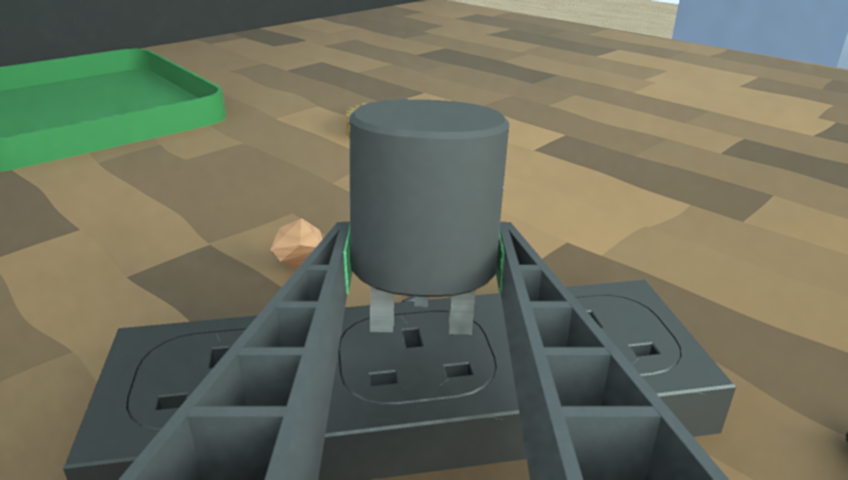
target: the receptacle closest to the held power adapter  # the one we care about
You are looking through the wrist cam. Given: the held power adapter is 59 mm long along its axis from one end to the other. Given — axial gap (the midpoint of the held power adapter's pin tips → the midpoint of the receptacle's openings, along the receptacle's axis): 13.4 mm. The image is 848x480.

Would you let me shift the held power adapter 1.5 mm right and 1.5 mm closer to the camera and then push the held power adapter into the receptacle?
Not yet. That move goes the wrong way. Swing the held power adapter's rear end 7 degrees closer to the camera, pivoting on its lower end. Turn it 10 degrees counterclockwise, as seen from its rear end. Shift the held power adapter 1.5 mm left and 1.5 mm closer to the camera. Then guide it straight in.
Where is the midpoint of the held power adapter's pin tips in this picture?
(420, 314)
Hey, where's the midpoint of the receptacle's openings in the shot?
(415, 352)
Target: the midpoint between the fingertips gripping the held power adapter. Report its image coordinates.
(423, 241)
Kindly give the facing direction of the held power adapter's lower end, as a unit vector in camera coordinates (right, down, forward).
[-0.04, 0.92, 0.39]
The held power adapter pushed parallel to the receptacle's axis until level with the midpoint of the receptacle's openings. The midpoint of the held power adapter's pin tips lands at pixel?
(420, 349)
